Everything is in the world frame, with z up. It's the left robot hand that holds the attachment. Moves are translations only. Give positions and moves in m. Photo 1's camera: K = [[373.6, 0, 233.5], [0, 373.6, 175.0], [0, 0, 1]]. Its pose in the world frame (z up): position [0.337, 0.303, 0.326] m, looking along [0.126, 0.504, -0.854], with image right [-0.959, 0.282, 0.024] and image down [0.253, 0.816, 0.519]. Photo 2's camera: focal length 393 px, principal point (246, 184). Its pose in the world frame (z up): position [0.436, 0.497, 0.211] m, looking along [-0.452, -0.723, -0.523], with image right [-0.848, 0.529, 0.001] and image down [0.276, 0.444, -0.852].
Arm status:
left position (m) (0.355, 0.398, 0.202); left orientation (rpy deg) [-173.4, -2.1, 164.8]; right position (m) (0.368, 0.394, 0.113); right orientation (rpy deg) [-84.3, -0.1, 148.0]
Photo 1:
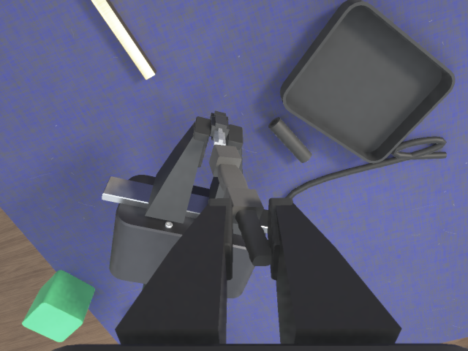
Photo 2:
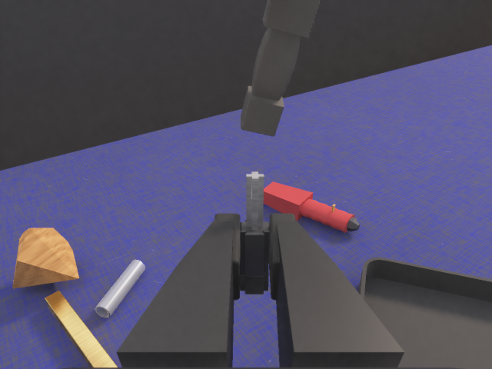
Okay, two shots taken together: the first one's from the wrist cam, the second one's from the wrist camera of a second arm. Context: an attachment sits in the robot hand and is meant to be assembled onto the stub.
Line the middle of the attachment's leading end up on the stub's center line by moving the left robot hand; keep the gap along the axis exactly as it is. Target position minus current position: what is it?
(0.001, 0.001, 0.000)
